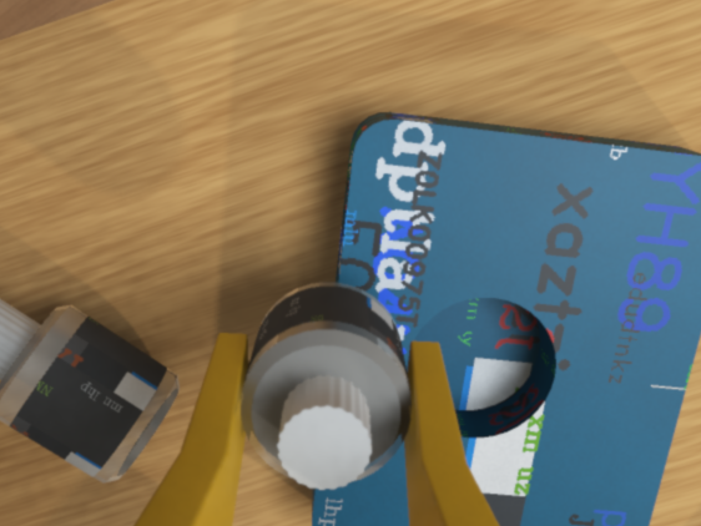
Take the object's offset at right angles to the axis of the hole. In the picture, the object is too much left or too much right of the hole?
Too much left

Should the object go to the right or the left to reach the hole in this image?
The right

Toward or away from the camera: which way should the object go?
Away from the camera

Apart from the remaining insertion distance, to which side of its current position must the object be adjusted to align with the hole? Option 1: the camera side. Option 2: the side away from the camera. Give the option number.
2

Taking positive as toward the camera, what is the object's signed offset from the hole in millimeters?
+17.9 mm
